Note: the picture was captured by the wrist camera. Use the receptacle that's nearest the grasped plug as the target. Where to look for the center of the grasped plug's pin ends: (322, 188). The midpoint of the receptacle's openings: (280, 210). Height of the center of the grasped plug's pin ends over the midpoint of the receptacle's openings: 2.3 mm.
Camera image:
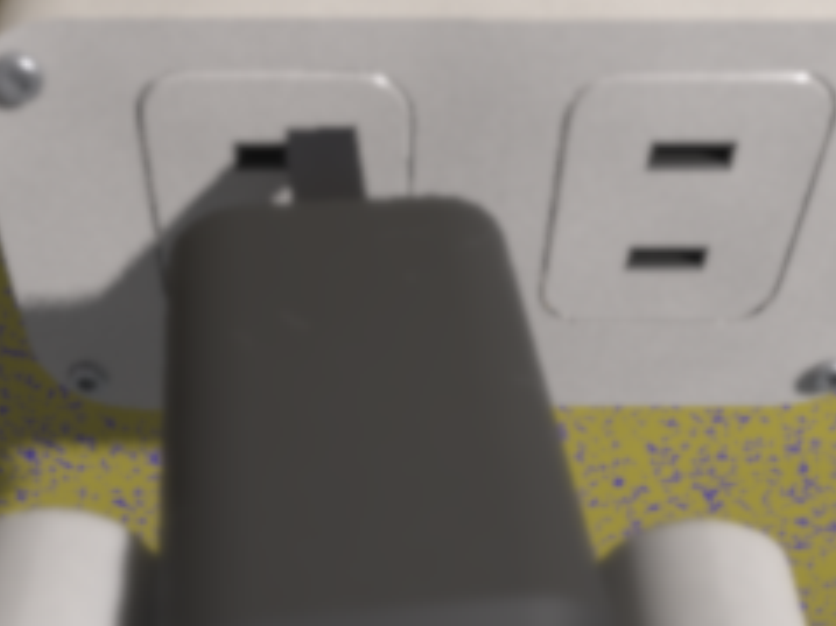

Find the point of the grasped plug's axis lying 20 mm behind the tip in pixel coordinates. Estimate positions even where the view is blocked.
(339, 340)

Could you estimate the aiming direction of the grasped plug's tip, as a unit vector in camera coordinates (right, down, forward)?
[-0.11, -0.69, 0.71]

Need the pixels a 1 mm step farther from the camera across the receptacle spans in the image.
8.1

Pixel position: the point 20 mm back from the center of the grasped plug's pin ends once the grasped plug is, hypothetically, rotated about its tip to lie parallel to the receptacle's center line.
(317, 343)

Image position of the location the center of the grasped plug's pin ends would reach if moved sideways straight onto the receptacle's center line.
(279, 225)

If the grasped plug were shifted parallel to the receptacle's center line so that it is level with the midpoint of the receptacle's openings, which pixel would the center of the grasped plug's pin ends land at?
(322, 173)

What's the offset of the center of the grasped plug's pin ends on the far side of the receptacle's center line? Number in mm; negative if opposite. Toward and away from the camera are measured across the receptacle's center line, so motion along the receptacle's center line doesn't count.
-4.6

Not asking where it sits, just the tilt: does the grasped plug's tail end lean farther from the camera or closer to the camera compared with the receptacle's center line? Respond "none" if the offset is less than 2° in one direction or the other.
none

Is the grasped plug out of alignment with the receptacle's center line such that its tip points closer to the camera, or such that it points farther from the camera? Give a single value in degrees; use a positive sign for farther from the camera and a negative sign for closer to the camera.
1

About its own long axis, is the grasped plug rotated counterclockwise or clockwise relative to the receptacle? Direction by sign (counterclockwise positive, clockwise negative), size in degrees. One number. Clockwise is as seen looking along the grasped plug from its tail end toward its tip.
0

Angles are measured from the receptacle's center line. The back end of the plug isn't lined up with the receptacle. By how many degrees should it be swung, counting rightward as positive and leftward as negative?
-5°

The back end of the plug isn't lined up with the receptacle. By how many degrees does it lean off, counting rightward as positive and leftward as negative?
+5°
